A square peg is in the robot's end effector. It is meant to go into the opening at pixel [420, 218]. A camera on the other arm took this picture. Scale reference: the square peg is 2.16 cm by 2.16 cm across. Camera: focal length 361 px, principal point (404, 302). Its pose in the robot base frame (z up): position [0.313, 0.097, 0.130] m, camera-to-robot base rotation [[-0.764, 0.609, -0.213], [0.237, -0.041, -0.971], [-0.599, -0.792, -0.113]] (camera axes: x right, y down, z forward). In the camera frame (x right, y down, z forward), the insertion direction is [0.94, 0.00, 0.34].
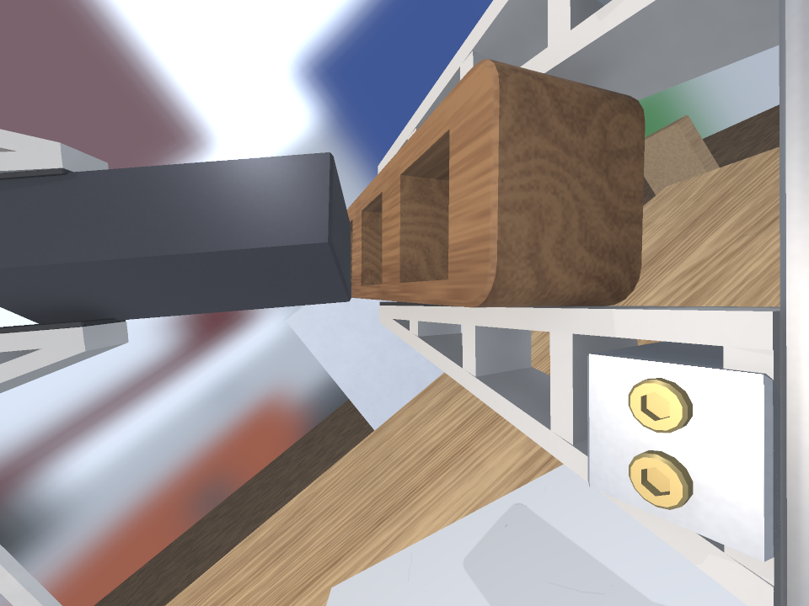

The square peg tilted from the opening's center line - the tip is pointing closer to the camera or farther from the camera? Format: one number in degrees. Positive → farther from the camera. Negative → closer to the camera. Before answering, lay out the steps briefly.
If it were straight, the square peg would be seen about 80° from end-on
It's seen about 98° from end-on
Its back end leans 98 - 80 = 18° farther from the camera, so its tip points closer to the camera
Final answer: -18

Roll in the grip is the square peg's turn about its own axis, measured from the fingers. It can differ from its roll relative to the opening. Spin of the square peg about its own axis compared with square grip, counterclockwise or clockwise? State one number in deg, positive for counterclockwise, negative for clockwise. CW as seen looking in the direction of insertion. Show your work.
Across its tip, its midline runs from (342, 273) to (343, 194)
Square in the fingers, that would run from (347, 280) to (338, 181)
So it's rolled about 30° counterclockwise
Final answer: +30

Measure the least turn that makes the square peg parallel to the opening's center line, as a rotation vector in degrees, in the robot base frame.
[-11, -4, 16]

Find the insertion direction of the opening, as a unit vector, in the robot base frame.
[-0.79, -0.10, -0.60]

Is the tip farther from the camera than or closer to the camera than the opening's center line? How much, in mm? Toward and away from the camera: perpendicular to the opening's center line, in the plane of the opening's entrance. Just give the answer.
farther, 15.5 mm

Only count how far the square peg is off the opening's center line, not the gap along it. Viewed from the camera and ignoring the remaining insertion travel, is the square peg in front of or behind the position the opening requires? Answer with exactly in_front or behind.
behind

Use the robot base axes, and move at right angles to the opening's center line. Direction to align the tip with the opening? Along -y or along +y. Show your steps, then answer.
Move down in the image ≈ -3.3 mm, along [0.60, -0.25, -0.76]
Move farther from the camera ≈ -15.5 mm, along [-0.07, -0.96, 0.27]
y: -3.3 × -0.25 + -15.5 × -0.96 = 15.7 mm
Final answer: +y

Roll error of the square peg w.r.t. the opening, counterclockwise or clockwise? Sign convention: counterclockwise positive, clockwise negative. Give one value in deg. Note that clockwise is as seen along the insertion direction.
+30

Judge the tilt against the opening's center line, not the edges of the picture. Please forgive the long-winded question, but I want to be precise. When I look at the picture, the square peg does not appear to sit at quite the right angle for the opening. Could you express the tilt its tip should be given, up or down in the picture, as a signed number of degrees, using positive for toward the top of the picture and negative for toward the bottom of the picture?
-8°

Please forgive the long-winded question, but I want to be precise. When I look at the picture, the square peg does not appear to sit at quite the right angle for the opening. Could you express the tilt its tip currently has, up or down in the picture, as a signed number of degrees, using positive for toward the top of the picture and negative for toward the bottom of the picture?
+8°
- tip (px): (342, 231)
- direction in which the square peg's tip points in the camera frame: [1.00, -0.08, 0.01]
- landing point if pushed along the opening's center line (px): (392, 234)
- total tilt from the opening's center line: 20°
